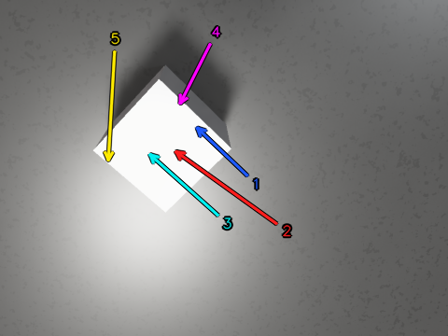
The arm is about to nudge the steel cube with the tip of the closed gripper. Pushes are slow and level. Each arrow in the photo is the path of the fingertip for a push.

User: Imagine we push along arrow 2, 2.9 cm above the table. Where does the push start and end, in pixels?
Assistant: From (276, 223) to (176, 151)

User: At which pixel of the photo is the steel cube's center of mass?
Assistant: (165, 136)

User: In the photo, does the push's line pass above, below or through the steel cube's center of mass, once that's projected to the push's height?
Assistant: Through it

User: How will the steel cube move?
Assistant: It slides along with almost no turn.
